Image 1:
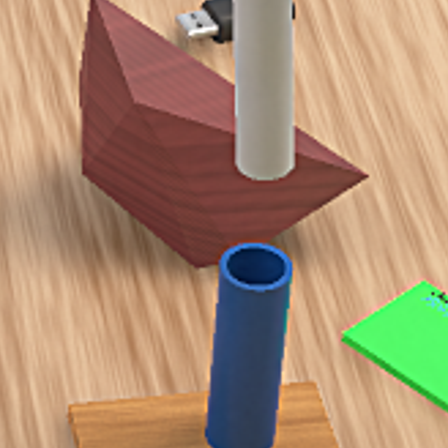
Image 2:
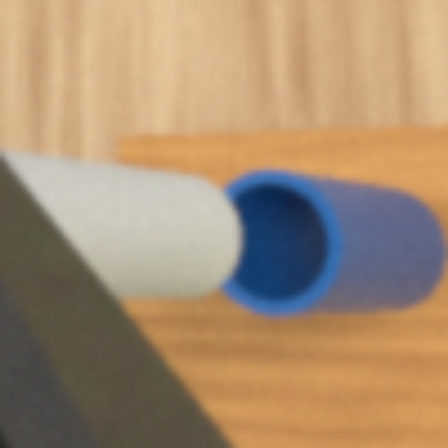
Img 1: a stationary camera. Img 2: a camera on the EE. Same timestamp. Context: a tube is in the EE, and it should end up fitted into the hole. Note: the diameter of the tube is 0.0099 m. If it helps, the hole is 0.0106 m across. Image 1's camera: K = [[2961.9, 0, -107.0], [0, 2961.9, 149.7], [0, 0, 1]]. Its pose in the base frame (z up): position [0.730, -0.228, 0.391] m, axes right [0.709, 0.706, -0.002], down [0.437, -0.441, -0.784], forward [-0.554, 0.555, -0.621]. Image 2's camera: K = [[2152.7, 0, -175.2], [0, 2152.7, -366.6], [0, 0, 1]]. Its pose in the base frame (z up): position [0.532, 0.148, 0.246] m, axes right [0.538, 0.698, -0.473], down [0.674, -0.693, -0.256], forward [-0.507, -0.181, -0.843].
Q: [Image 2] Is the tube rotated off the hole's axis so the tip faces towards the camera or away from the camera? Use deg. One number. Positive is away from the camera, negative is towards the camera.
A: -5
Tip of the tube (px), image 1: [265, 162]
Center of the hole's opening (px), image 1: [256, 266]
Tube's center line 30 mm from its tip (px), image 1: [263, 22]
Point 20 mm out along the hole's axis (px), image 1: [264, 179]
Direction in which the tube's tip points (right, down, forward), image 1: [0.09, 0.78, 0.62]
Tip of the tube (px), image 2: [184, 236]
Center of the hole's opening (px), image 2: [272, 241]
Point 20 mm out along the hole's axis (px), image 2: [201, 237]
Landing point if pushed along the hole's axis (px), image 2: [269, 241]
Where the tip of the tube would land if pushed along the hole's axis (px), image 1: [255, 266]
